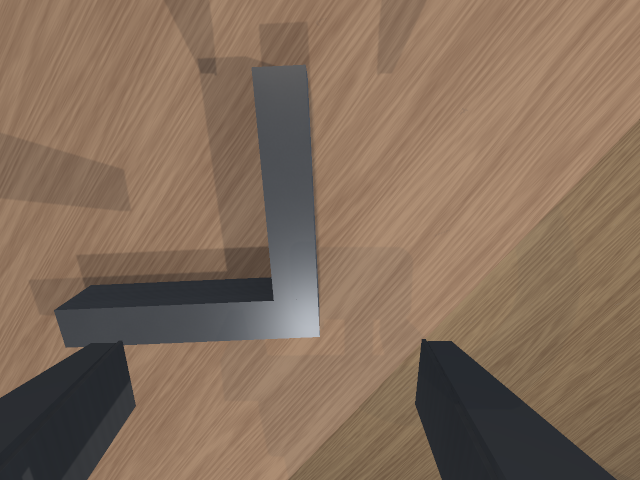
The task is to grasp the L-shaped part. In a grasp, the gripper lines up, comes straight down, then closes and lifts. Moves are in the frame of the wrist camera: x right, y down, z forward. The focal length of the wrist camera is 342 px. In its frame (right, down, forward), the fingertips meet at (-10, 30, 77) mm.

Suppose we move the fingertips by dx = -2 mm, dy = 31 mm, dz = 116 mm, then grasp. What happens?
The fingers miss it, and close on air.

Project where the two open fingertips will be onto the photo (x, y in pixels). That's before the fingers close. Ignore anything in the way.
(239, 347) and (355, 346)

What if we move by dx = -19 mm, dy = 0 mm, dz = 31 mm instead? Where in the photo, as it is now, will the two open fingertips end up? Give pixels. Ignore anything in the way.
(124, 335) and (330, 334)

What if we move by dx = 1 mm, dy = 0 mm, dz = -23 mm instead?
(58, 429) and (465, 426)

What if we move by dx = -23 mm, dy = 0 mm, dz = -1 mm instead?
(21, 375) and (314, 374)
